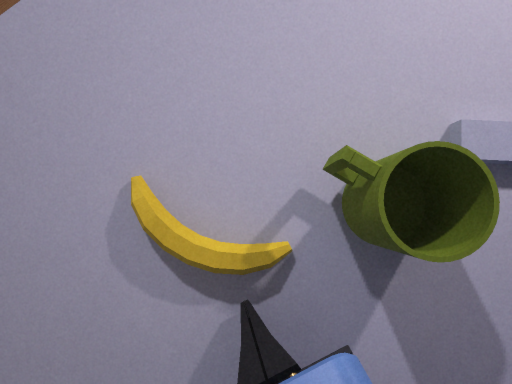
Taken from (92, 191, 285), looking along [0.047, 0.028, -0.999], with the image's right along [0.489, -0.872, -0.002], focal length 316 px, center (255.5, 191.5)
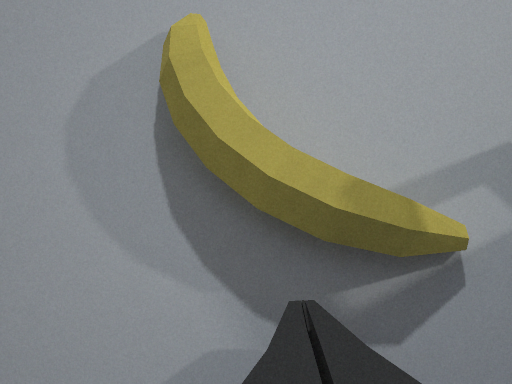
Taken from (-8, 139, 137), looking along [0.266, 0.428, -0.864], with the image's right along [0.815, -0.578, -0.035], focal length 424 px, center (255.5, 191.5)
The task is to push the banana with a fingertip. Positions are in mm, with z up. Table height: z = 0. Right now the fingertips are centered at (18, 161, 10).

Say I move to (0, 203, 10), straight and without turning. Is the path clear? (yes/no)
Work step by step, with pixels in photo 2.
Path of the gripper's tip: (301, 310) to (177, 236)
Height above the table: 10 mm to 10 mm
Nothing is in the way.
Answer: yes

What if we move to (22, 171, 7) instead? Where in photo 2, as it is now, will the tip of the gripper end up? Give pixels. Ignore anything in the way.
(290, 277)
